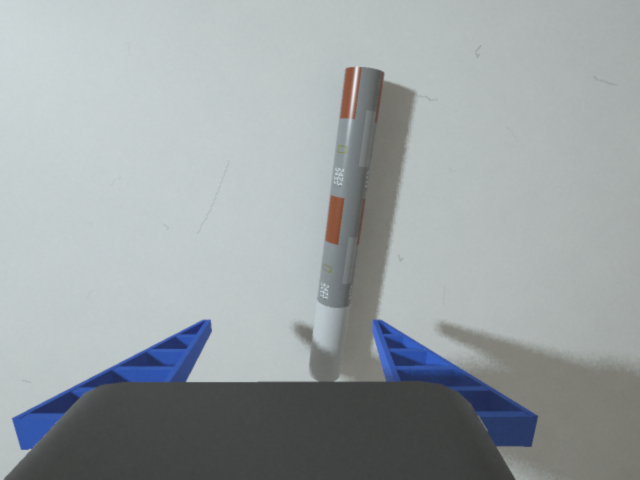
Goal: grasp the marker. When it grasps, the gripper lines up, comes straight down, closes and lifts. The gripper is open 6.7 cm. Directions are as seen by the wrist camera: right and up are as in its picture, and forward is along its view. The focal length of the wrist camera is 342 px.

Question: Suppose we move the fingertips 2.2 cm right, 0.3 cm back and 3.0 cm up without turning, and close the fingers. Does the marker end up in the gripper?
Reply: No

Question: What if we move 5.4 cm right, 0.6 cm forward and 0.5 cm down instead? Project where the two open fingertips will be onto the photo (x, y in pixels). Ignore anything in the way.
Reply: [340, 333] and [494, 332]

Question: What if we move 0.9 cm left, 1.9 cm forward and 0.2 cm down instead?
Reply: [205, 318] and [347, 318]

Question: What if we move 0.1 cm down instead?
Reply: [211, 328] and [372, 328]

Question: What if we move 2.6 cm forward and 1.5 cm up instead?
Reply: [228, 282] and [364, 282]
